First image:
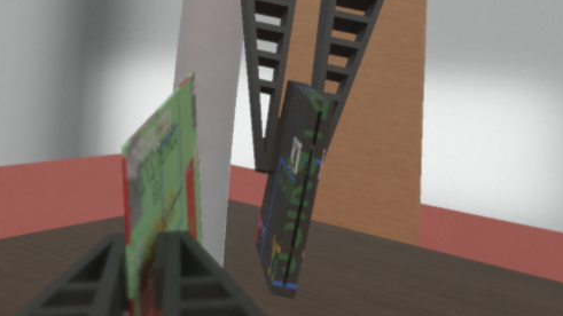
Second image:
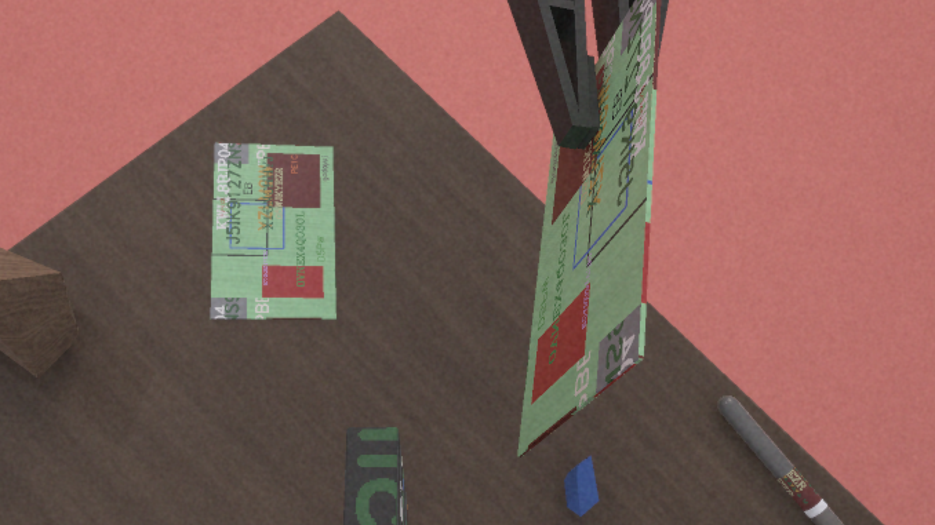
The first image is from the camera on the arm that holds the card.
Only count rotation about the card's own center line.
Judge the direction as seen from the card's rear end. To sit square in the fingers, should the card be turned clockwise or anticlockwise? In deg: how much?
Clockwise, 0.2 degrees
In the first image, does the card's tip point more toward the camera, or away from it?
Away
